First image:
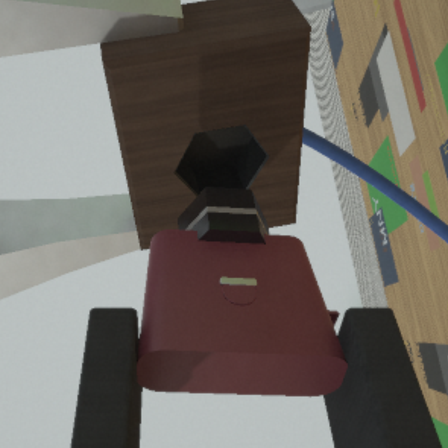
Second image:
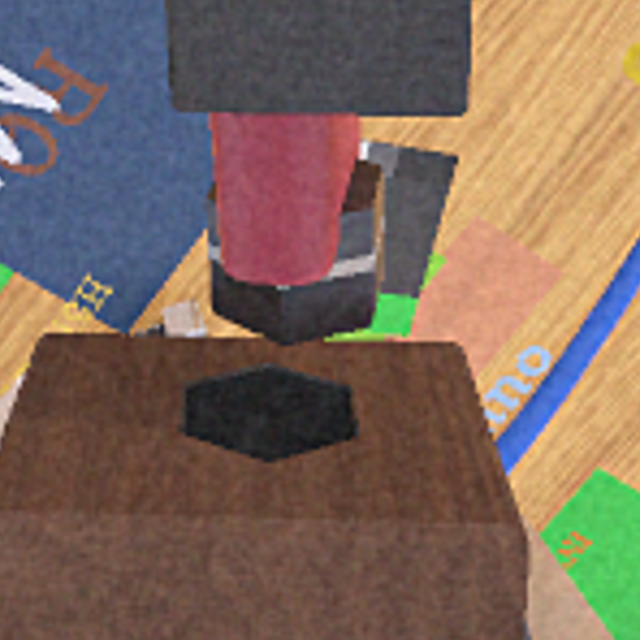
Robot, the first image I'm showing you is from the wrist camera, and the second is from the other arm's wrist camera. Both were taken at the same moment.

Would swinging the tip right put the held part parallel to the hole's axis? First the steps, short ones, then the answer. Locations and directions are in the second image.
Tip at (298, 298)
20 mm back along its center line: (294, 126)
If it were straight, that would be at (303, 118)
The difference has a component of 8.4 px left
At about 9.76 px/mm, that's 8.4 / 9.76 = 0.9 mm
Its tail end leans asin(0.9 / 20) = 3° that way, so its tip points right
Answer: No
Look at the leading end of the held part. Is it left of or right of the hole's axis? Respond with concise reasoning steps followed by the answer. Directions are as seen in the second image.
Tip at (298, 298), hole at (268, 408)
Gap along the axis ≈ 14.5 mm
Pushed straight in, it lands at (295, 423)
Its miss has a component of 27.6 px right
Scale that way ≈ 9.1 px/mm
Offset = 27.6 / 9.1 = 3.0 mm
Answer: Right
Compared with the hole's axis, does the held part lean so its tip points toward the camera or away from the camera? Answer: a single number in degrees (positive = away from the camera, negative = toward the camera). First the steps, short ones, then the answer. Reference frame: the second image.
If it were straight, the held part would be seen about 66° from end-on
It's seen about 59° from end-on
Its tail end leans 66 - 59 = 7° toward the camera, so its tip points away from the camera
Answer: 7
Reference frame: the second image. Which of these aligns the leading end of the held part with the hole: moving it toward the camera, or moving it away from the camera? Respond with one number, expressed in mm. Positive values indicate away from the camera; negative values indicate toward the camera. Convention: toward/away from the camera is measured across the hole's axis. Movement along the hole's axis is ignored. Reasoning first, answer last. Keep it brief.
The second image: tip at (298, 298), hole at (268, 408)
The first image: tip at (222, 217), hole at (221, 164)
Let g be the gap along the axis, d the offset away from the second image's camera, and s the offset to the right in the second image
s ≈ 3.0 mm
In the second image it looks 11.4 mm out along the axis: 0.88 g + 0.47 d - 0.01 s = 11.4
In the first image it looks -3.5 mm across the axis (right is positive): 0.97 d - 0.25 s = -3.5
Solving: g = 14.5 mm, d = -2.8 mm
Answer: 2.8
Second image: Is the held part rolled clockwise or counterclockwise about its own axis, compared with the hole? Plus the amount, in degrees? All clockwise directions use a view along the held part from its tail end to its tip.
Clockwise, 11 degrees
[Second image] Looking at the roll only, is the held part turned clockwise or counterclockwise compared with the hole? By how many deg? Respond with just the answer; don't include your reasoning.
Clockwise, 11 degrees
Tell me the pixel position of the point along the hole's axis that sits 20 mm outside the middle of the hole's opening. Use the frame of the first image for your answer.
(241, 222)
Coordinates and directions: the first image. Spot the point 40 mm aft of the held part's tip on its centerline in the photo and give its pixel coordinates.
(241, 372)
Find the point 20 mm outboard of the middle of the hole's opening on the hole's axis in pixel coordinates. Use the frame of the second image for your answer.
(271, 239)
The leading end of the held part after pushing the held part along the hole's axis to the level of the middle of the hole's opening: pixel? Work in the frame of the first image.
(209, 176)
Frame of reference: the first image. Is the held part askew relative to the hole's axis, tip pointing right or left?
Right
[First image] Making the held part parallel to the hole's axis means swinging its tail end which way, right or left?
Right
